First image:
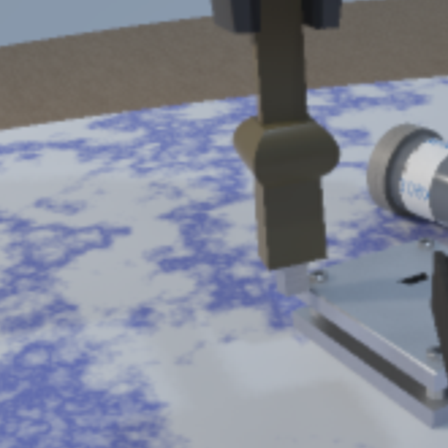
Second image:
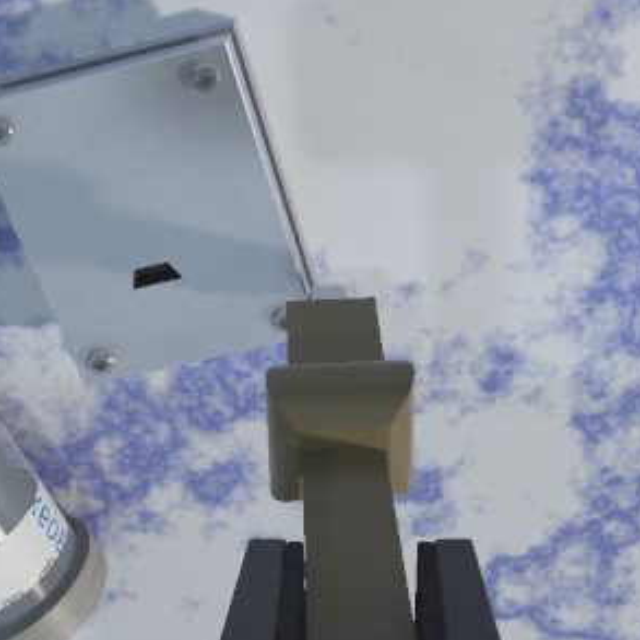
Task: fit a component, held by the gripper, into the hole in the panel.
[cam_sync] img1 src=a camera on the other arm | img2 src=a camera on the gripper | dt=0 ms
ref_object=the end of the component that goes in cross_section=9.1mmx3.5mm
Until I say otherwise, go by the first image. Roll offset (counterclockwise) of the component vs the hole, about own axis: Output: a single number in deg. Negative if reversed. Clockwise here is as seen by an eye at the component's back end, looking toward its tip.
-14

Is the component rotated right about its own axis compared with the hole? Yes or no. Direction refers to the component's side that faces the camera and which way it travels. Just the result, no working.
no

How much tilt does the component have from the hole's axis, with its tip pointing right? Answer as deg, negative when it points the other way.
2

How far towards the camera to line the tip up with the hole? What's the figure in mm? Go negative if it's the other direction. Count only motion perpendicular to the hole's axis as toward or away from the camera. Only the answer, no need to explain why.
-8.1

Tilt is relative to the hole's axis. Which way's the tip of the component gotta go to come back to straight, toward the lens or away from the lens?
Toward

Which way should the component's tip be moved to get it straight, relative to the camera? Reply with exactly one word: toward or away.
toward

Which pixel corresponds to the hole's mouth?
(415, 279)

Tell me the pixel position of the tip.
(295, 291)

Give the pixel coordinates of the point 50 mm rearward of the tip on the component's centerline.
(282, 115)

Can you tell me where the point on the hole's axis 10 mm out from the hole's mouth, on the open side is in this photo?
(416, 246)

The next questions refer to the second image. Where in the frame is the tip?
(328, 293)

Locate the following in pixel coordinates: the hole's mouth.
(154, 274)

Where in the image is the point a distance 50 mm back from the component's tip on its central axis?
(344, 468)

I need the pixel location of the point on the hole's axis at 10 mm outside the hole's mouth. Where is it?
(143, 303)

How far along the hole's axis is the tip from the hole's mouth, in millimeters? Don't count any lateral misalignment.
0.4 mm

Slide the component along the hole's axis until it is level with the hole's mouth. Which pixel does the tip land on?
(328, 292)

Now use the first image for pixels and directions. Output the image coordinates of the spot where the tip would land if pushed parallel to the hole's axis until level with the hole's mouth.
(295, 292)
